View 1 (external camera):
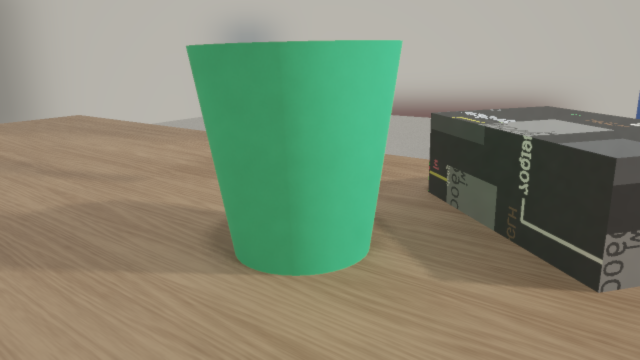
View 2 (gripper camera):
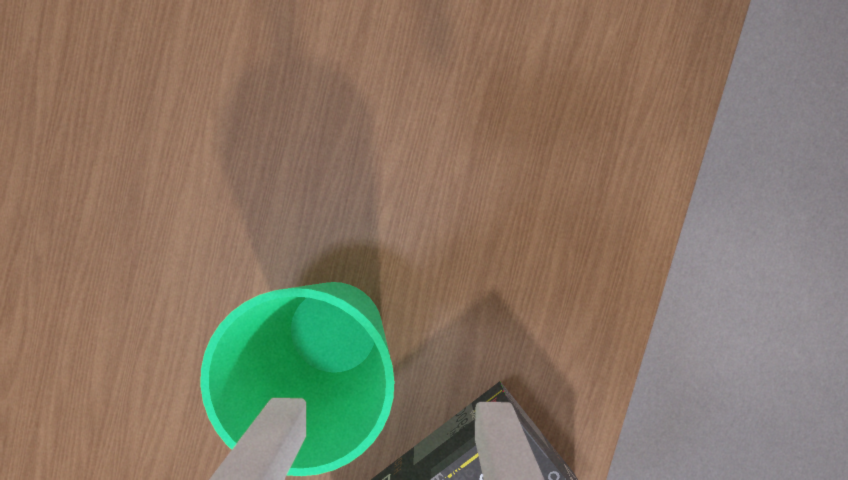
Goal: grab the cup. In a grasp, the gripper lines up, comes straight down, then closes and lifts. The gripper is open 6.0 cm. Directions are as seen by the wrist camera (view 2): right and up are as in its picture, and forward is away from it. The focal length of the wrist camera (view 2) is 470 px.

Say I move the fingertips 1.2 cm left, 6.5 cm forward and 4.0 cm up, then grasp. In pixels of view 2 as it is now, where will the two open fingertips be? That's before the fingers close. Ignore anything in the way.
[315, 286] and [437, 289]

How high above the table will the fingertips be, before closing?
4.8 cm

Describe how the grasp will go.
A finger hits the cup on the way in.

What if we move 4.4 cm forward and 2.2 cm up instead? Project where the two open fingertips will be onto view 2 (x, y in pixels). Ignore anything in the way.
[330, 331] and [464, 334]

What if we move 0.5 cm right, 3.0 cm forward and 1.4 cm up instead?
[335, 357] and [478, 360]
